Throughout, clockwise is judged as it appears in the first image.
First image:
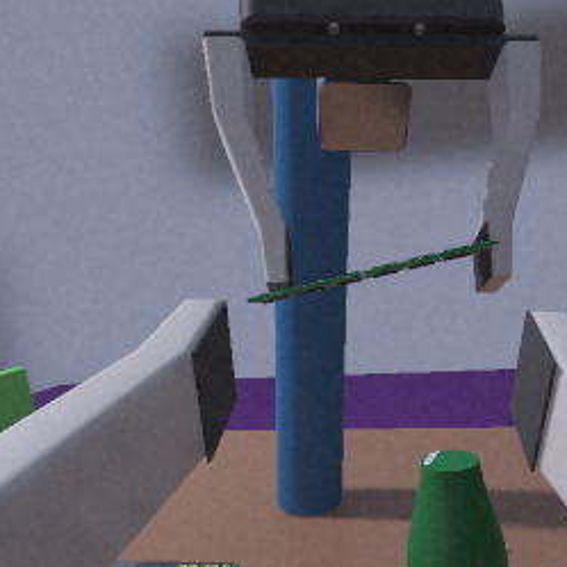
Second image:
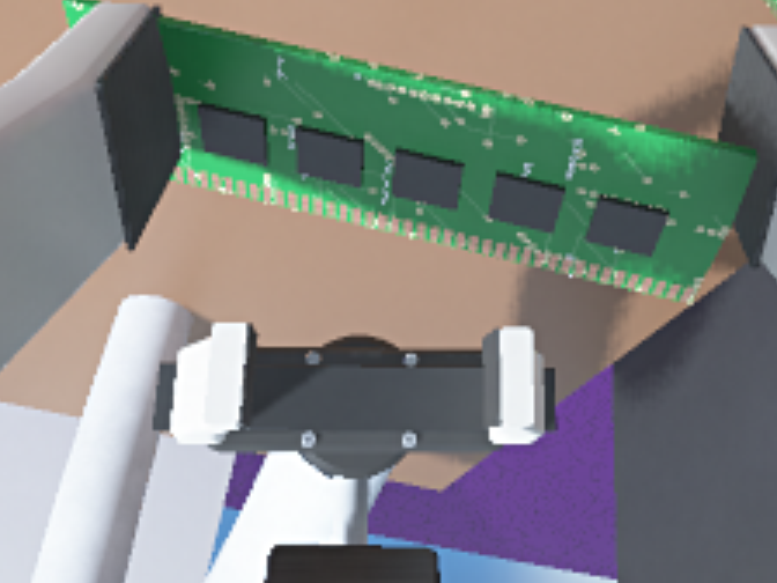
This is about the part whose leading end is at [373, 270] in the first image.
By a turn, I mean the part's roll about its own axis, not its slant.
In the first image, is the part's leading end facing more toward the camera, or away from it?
toward

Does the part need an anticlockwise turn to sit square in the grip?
no
